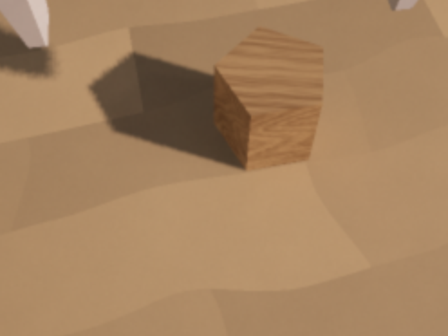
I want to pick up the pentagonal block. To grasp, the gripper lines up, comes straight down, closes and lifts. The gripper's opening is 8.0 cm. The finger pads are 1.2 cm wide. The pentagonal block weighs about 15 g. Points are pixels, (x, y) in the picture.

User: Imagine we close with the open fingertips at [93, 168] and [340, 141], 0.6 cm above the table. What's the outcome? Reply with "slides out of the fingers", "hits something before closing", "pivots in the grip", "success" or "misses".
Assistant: success
